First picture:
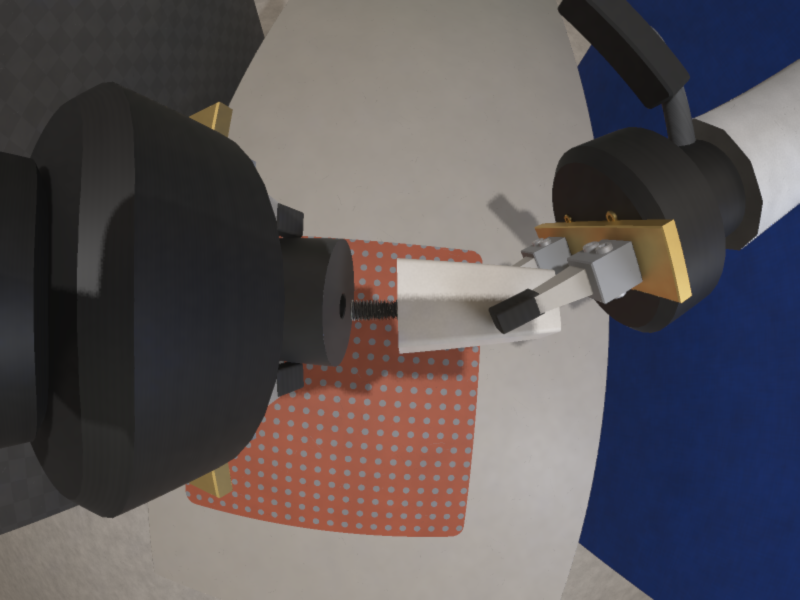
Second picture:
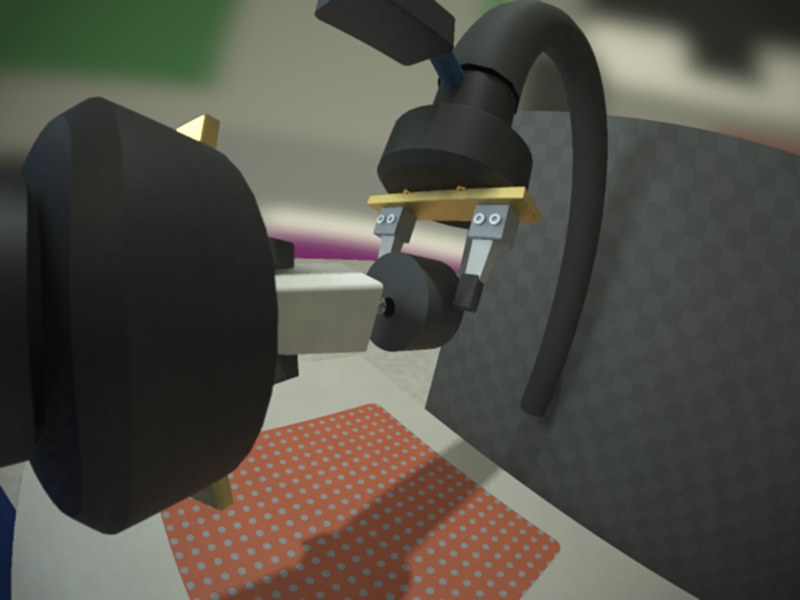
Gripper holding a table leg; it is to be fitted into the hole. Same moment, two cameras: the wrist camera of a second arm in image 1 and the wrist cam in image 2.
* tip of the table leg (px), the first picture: [351, 310]
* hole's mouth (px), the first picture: [342, 306]
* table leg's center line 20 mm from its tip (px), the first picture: [407, 309]
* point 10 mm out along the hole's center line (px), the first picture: [369, 307]
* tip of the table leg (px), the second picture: [380, 305]
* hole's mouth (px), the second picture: [387, 307]
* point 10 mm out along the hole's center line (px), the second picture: [370, 306]
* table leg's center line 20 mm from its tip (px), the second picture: [345, 306]
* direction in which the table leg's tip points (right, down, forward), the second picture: [0.66, -0.01, 0.75]
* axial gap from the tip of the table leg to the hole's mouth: 3.6 mm
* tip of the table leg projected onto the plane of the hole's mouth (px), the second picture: [385, 305]
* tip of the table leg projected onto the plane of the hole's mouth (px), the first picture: [342, 309]
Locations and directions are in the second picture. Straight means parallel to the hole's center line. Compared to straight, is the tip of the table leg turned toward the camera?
No
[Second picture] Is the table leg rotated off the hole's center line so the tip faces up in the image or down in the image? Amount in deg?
4° up
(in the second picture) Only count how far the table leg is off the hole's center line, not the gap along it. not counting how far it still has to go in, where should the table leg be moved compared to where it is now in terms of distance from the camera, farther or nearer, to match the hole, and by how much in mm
nearer, 1.2 mm
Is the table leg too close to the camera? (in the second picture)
No.
